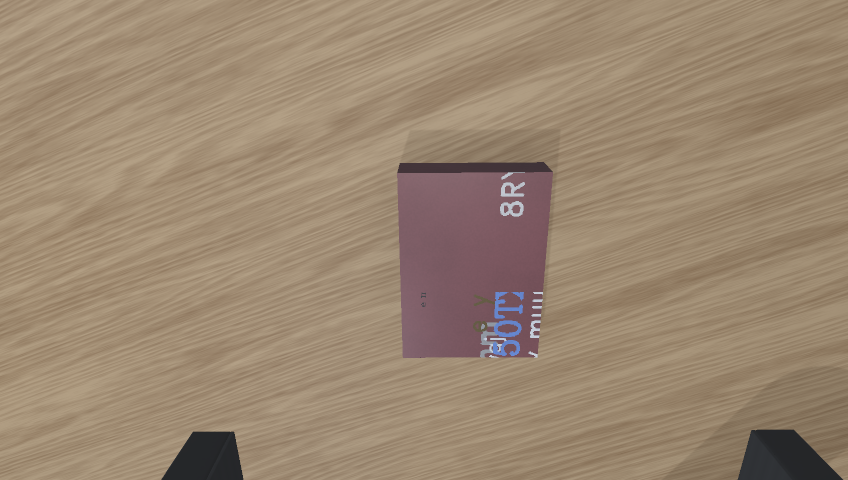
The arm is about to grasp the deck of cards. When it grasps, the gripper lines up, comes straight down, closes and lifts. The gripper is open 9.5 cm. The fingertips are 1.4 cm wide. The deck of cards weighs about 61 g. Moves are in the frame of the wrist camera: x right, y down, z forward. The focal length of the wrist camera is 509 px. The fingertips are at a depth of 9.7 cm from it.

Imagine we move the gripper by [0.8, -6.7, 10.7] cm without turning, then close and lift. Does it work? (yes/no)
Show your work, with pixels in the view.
Open fingertips: [355, 177] and [593, 174]
Their height above the table: 0.2 cm
Way in: clear.
The fingers overlap it by 1.4 cm from their tips.
Width at the pads: 5.7 cm
Once gripped, the pads press on it head-on.
Weight: about 61 g
Center of mass: [470, 263], 3.7 cm horizontally from the middle of where it's gripped
The pads can hold that.
Answer: yes

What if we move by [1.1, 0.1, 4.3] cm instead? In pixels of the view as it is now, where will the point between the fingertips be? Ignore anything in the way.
[508, 396]

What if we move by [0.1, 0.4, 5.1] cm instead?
[471, 397]

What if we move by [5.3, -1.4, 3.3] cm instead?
[682, 347]

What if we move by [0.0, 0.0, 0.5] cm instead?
[485, 448]

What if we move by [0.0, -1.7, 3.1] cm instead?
[473, 338]

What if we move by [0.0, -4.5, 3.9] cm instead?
[470, 226]
